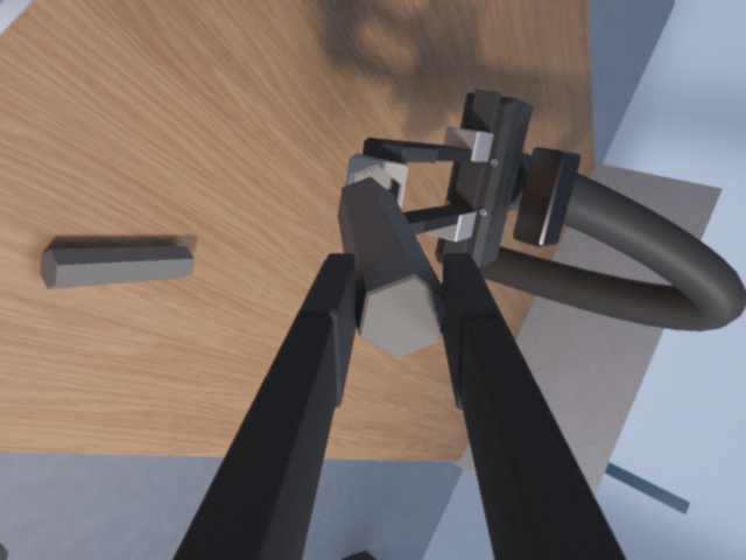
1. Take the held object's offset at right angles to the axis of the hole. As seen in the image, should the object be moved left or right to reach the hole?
Right
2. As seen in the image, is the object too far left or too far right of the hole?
Too far left
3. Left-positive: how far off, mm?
2.5 mm
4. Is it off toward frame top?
No
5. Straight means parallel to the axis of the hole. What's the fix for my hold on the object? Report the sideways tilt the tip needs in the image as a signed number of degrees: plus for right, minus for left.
10°
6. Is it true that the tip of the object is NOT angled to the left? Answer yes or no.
no
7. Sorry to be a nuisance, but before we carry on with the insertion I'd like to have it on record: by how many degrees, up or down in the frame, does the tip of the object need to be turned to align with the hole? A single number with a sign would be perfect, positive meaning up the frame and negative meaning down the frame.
-9°
